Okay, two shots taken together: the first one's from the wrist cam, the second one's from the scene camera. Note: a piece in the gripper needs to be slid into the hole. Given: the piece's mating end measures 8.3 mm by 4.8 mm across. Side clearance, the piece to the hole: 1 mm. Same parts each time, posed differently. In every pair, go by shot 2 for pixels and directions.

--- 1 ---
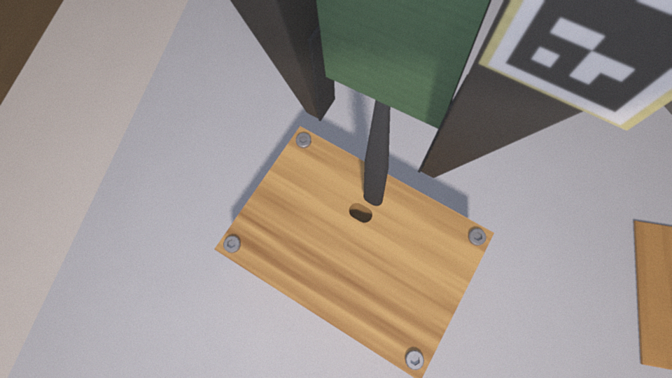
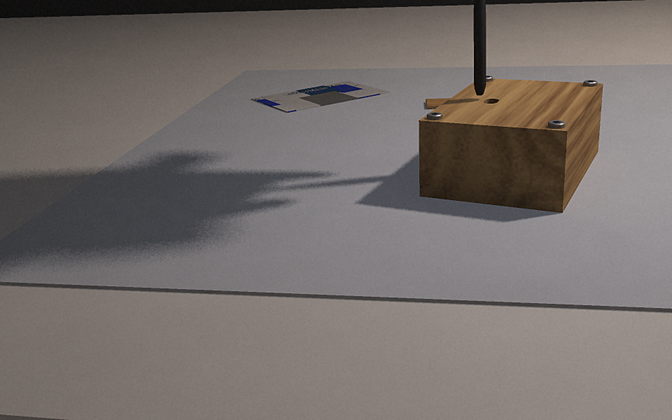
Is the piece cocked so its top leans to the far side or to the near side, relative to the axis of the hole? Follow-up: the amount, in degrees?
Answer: near side, 2.3°

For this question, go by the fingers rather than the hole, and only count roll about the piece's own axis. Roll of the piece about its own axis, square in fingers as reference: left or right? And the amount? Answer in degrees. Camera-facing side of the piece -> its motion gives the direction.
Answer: 0.0°

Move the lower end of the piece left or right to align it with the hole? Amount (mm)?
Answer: right, 5.3 mm

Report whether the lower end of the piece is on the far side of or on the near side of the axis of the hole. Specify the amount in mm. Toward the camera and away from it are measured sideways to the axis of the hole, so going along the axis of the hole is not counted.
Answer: far side, 3.7 mm

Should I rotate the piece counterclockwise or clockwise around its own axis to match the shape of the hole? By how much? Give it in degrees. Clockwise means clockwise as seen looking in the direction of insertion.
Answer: clockwise, 1.1°

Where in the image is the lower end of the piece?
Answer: (480,94)

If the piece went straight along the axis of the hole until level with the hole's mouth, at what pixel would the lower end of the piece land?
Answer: (480,99)

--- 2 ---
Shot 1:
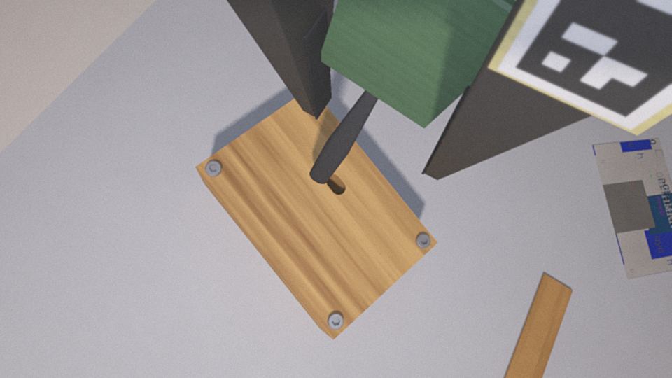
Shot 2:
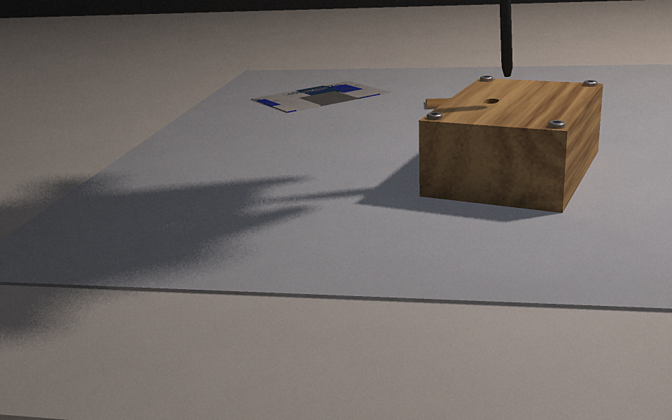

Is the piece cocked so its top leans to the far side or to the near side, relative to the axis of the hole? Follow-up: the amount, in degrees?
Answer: near side, 1.0°

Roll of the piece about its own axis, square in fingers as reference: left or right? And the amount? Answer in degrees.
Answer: right, 0.9°

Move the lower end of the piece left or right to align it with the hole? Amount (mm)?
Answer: left, 7.2 mm

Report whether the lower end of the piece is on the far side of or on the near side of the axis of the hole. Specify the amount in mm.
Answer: near side, 8.4 mm

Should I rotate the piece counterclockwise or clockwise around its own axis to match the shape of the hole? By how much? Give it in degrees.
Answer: clockwise, 19.3°

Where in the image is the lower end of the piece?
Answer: (507,75)

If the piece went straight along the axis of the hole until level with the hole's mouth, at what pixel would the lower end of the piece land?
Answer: (506,105)

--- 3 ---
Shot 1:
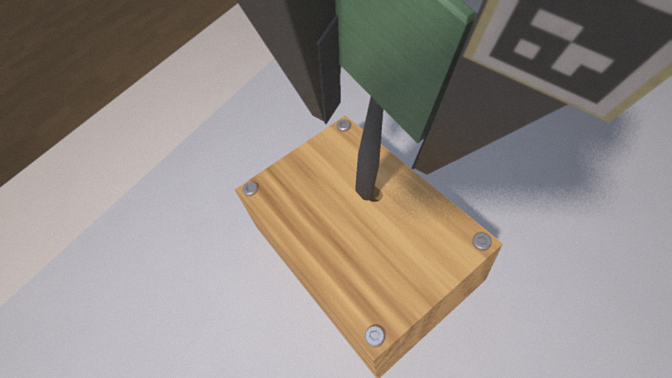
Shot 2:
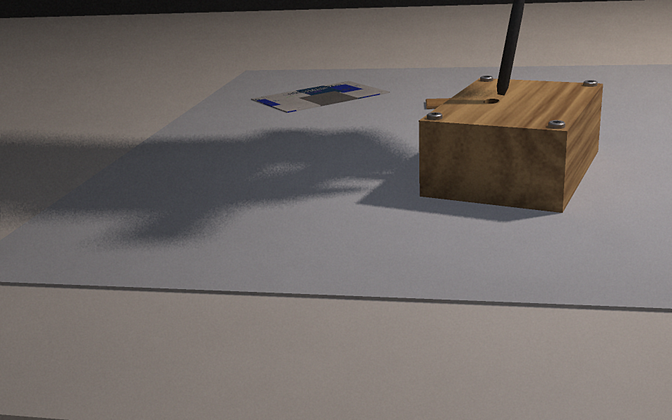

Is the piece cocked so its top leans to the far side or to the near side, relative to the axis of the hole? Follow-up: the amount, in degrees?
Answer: far side, 14.3°

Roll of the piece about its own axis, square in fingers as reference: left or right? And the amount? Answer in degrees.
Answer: left, 20.1°

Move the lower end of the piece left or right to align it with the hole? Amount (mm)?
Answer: left, 4.5 mm

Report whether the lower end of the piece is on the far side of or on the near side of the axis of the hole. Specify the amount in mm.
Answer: near side, 1.1 mm

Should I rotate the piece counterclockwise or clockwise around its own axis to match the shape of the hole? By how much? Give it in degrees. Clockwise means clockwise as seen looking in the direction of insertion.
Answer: clockwise, 0.1°

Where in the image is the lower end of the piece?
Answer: (500,94)

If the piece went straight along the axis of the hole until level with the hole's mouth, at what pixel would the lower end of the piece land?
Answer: (500,101)

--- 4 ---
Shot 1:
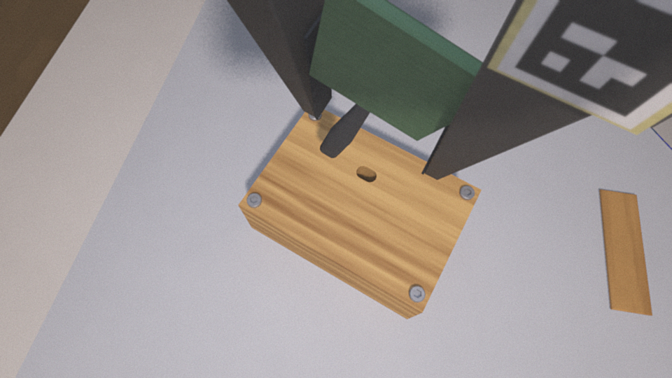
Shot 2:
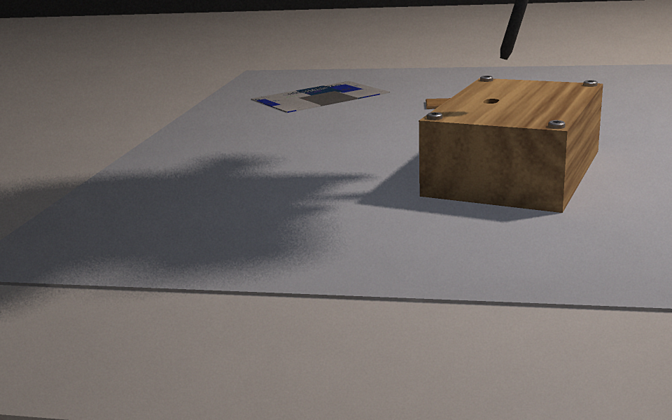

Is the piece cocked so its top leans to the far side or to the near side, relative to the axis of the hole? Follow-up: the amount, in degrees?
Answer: far side, 11.9°

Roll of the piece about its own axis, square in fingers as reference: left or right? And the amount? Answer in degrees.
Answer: left, 0.1°

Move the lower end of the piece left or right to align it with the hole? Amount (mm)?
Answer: left, 5.1 mm

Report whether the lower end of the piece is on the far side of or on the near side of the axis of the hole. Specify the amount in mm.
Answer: near side, 17.8 mm

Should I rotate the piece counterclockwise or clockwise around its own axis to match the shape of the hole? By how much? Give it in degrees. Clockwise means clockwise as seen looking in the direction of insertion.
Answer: clockwise, 1.7°

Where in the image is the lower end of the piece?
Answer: (503,59)

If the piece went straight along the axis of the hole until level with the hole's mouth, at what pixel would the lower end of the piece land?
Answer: (502,110)
